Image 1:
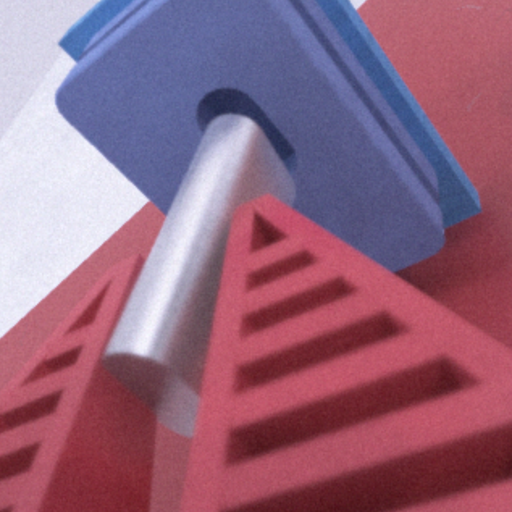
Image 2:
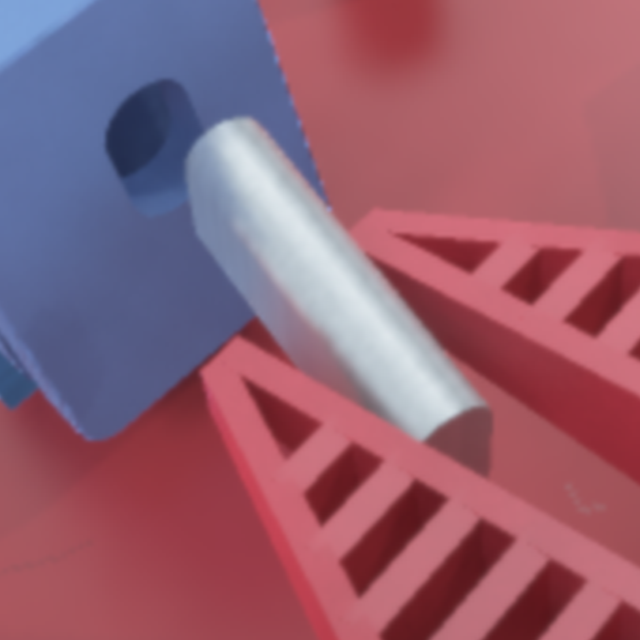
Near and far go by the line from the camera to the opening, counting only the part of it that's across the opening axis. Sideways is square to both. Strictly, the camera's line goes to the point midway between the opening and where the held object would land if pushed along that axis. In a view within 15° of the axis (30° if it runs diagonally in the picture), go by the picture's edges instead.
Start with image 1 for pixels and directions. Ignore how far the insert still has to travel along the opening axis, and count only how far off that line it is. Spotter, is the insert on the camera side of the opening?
Yes
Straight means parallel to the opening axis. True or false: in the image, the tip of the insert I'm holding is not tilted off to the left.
True
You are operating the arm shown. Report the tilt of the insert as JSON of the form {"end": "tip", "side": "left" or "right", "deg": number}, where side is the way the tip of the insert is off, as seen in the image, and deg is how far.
{"end": "tip", "side": "right", "deg": 5}
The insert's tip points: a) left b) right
b
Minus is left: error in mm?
1.5 mm
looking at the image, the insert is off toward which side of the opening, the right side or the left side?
the right side
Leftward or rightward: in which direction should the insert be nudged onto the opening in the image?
Leftward
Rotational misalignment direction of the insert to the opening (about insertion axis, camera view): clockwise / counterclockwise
clockwise
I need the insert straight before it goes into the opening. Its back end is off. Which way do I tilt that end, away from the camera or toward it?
Toward the camera.
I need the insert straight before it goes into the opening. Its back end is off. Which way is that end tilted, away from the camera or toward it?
Away from the camera.
